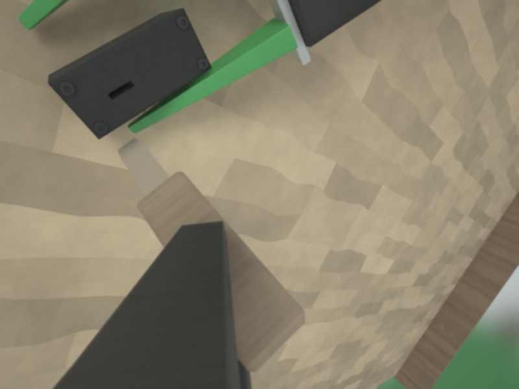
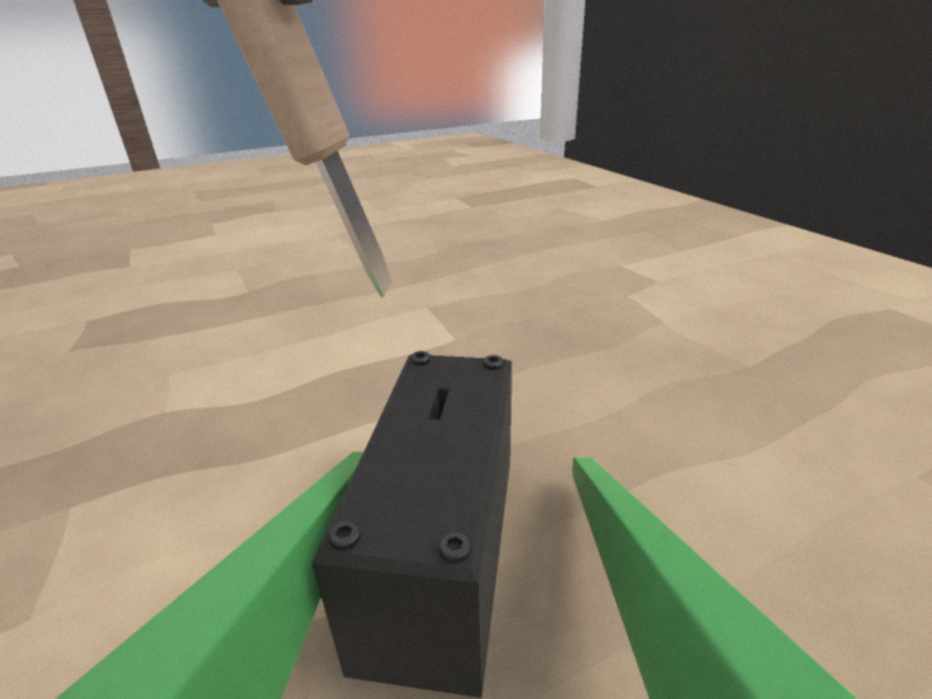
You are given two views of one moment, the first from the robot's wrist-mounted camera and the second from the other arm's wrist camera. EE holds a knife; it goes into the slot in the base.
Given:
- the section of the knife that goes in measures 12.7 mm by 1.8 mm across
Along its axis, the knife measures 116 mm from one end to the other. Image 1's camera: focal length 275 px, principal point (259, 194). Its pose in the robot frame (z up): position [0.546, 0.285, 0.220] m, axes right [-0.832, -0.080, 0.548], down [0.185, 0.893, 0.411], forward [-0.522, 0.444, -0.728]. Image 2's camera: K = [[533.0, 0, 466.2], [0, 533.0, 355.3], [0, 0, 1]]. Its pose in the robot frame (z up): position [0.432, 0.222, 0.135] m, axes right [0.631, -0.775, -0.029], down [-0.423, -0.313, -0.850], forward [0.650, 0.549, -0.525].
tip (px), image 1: (126, 144)
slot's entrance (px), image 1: (121, 90)
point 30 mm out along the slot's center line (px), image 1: (133, 99)
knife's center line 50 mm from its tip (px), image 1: (173, 205)
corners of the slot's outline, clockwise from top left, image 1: (107, 94), (131, 80), (134, 86), (112, 100)
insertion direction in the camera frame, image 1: [-0.55, -0.41, 0.73]
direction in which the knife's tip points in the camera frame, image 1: [-0.63, -0.60, 0.50]
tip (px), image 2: (386, 289)
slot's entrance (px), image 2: (438, 402)
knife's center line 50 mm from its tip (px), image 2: (304, 106)
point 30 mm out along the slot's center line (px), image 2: (431, 306)
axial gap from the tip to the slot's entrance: 26.7 mm
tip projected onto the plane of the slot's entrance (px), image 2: (396, 368)
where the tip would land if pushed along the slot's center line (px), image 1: (117, 131)

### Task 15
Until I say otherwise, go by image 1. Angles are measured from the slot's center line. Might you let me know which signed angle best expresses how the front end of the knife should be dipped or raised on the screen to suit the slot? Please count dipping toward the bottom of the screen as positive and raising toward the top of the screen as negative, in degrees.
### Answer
+16°

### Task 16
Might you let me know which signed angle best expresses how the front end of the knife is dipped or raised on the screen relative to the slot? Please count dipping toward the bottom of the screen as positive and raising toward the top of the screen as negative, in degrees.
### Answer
-16°

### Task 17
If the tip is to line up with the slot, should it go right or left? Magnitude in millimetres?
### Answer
right, 7.2 mm

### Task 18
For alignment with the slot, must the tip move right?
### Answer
yes

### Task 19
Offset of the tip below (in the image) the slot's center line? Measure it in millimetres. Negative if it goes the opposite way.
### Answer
+21.6

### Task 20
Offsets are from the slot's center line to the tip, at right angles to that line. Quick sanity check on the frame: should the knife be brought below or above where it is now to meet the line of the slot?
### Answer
Above

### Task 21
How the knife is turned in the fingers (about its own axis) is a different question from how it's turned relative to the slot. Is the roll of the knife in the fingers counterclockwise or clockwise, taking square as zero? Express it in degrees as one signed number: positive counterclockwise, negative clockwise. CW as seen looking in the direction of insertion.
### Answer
+22

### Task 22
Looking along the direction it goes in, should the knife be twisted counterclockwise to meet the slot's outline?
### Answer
No.

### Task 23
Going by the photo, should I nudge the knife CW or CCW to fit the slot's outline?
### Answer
Nudge it 4° CW.

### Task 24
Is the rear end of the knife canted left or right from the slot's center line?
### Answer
right

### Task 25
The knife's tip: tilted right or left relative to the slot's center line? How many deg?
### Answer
left, 7 degrees

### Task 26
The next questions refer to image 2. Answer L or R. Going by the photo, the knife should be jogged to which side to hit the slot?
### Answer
R

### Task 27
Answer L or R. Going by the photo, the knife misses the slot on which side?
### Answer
L

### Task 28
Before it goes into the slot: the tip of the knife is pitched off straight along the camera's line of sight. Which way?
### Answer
Toward the lens

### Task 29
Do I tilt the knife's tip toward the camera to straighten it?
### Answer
No.
